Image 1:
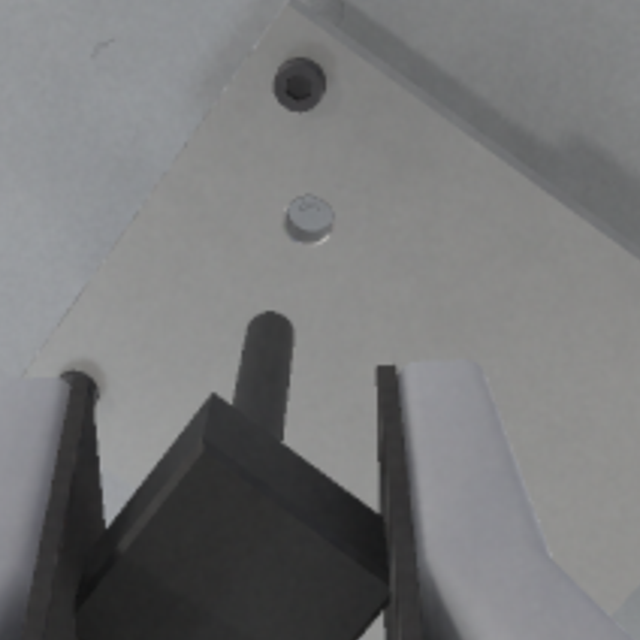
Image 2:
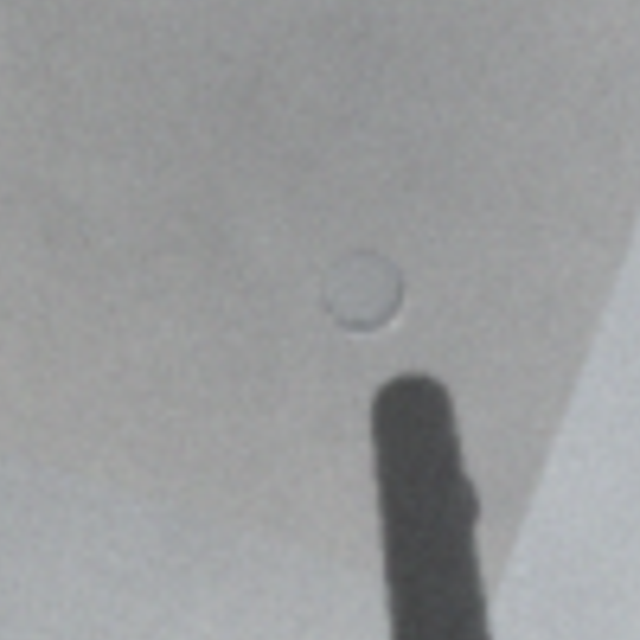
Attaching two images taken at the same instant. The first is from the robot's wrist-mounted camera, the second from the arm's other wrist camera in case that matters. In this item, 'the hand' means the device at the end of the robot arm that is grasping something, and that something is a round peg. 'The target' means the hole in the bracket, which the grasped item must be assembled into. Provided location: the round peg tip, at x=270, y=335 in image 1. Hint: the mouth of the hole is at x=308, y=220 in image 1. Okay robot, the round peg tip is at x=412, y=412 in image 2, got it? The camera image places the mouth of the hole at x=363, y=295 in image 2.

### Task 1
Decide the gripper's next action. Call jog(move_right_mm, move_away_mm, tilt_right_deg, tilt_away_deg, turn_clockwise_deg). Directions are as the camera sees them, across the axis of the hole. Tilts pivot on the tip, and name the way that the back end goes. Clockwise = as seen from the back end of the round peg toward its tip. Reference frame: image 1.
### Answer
jog(0.9, -0.2, -1, 9, 0)
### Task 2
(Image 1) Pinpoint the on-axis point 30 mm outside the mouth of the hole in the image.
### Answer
x=281, y=333
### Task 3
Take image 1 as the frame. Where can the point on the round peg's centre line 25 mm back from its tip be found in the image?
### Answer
x=257, y=414
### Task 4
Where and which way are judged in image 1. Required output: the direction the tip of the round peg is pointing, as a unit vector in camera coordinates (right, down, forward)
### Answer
[0.08, -0.37, 0.93]
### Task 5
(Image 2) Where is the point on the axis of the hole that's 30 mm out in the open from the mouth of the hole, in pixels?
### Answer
x=394, y=416
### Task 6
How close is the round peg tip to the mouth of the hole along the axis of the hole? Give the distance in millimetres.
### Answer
30 mm
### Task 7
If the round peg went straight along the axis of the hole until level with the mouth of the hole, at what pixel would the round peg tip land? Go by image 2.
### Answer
x=378, y=291
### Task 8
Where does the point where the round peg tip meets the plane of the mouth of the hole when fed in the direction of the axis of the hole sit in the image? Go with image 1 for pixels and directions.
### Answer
x=299, y=221
